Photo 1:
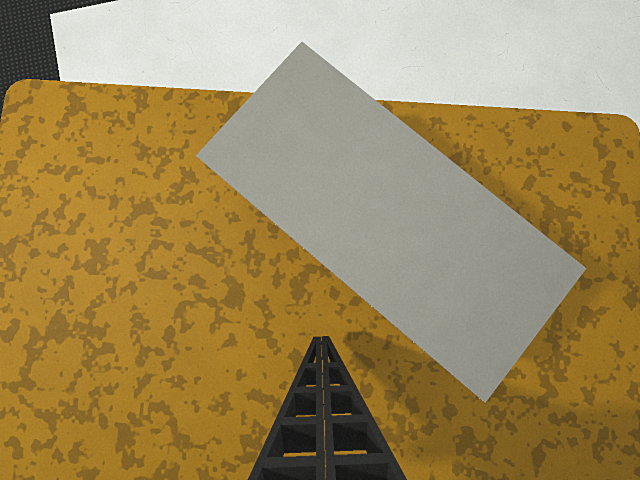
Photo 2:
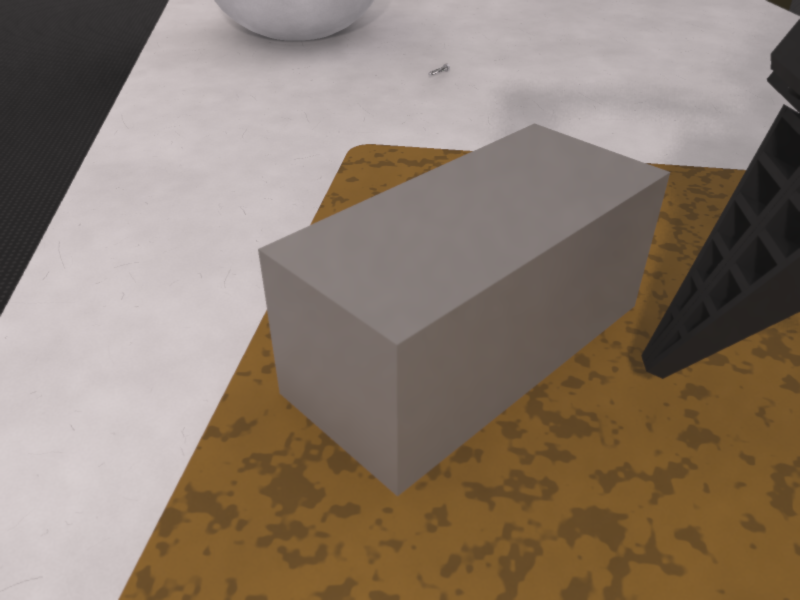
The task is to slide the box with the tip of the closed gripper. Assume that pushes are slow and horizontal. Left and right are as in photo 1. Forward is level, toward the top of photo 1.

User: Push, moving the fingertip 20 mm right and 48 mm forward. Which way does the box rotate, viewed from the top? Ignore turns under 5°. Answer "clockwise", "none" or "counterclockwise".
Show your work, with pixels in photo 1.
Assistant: The push goes from (321, 341) to (358, 250).
In photo 1, it goes mostly up.
The center of mass is at (370, 223). Projected to the push's height, it's at (365, 227).
The push's line passes through the center of mass.
Pushing up, through the center of mass, slides it with almost no turn.
Answer: none
